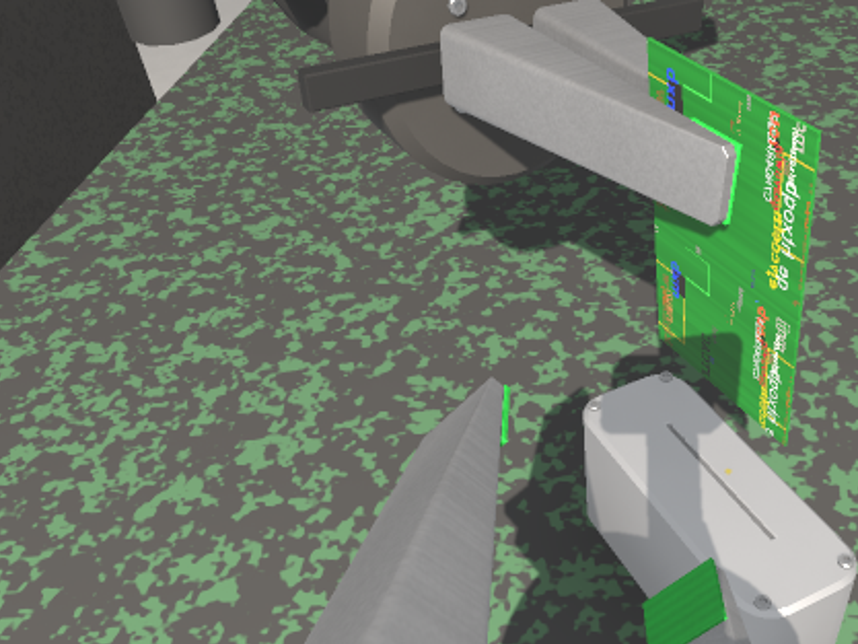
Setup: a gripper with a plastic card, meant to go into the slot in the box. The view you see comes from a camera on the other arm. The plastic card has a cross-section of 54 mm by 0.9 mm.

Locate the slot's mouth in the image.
[717, 476]
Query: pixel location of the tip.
[719, 388]
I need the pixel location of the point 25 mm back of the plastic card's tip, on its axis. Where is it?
[720, 316]
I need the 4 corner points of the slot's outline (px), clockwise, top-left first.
[667, 425], [671, 423], [773, 534], [769, 536]
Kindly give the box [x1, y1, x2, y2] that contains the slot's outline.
[667, 423, 773, 536]
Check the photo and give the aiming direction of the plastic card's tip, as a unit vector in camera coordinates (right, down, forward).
[0.12, 0.63, 0.76]
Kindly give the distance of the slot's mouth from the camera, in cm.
27.8 cm
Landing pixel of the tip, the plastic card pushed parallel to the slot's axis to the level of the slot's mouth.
[710, 470]
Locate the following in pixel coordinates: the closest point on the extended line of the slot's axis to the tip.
[726, 394]
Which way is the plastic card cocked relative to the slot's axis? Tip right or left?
Right
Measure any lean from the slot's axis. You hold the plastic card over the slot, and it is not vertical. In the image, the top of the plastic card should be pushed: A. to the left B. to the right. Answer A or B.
B
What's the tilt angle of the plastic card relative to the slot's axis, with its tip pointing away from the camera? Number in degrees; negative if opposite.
+3.8
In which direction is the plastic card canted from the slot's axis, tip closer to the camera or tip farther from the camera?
Farther
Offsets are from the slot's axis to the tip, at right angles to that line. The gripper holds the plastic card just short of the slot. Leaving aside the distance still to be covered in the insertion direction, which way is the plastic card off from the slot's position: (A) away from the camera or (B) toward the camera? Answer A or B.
A
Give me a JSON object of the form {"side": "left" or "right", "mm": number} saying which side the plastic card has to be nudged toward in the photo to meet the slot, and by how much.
{"side": "right", "mm": 2.1}
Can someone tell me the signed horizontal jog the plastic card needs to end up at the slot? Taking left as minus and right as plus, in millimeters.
+2.1 mm
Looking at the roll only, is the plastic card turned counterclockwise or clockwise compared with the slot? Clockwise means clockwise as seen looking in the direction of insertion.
Counterclockwise
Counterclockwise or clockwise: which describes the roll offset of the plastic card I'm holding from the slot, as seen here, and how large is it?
Counterclockwise, 3.8°.
